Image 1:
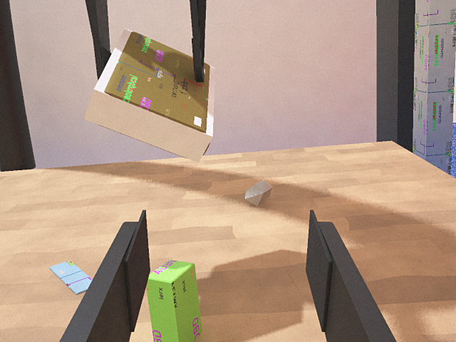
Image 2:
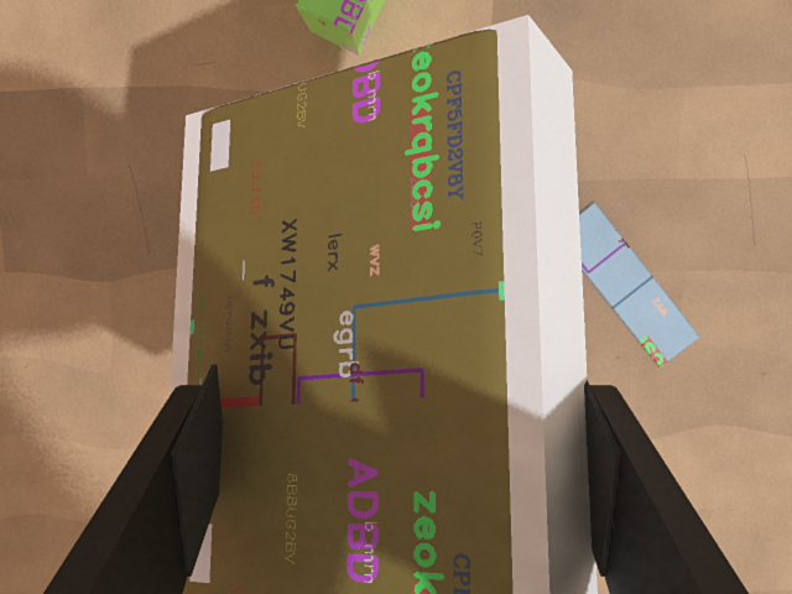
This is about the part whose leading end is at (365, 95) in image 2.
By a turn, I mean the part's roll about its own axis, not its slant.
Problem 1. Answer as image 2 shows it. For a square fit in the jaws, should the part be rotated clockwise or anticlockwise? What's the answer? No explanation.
Clockwise

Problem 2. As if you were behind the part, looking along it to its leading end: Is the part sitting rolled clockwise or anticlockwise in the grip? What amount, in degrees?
30° anticlockwise

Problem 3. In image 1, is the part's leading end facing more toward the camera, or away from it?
Toward

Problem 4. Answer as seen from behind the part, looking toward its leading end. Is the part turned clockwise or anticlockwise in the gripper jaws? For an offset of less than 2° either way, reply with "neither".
Anticlockwise

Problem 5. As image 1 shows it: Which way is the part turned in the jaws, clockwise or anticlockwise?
Clockwise
